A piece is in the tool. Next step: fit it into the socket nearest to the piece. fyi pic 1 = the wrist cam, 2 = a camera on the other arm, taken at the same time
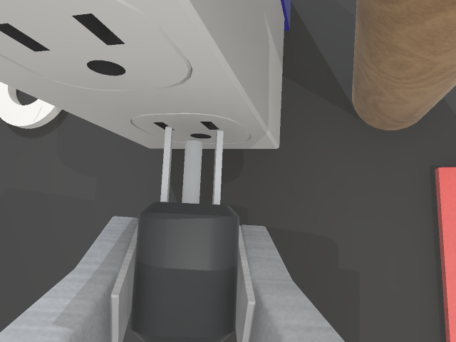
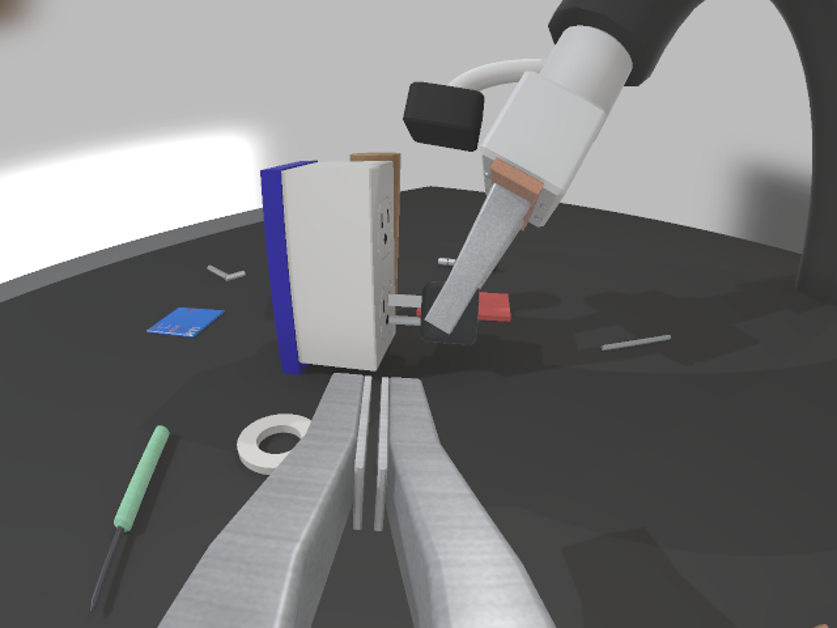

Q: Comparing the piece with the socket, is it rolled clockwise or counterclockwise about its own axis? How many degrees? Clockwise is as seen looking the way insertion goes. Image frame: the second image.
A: Clockwise, 21 deg

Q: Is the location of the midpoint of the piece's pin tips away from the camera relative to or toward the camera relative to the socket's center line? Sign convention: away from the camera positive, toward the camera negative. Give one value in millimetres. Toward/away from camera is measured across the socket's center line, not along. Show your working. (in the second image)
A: The second image: tip at (389, 308), socket at (387, 310)
The first image: tip at (194, 135), socket at (193, 131)
Let g be the gap along the axis, d the offset away from the second image's camera, and s the offset downward in the second image
s ≈ -1.0 mm
In the second image it looks 1.5 mm out along the axis: 0.97 g + 0.23 d = 1.5
In the first image it looks 0.3 mm across the axis (right is positive): 1.0 d - 0.04 s = 0.3
Solving: g = 1.5 mm, d = 0.3 mm
So: 0.3

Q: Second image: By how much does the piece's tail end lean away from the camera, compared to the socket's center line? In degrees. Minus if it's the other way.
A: 1
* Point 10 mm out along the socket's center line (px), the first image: (190, 167)
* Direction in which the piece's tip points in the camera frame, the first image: [0.04, -0.99, 0.15]
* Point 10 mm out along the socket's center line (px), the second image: (404, 311)
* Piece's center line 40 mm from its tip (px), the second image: (461, 313)
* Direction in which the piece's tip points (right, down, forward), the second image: [-0.99, -0.07, 0.14]
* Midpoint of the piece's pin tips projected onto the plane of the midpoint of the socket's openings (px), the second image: (387, 308)
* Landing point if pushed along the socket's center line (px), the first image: (194, 130)
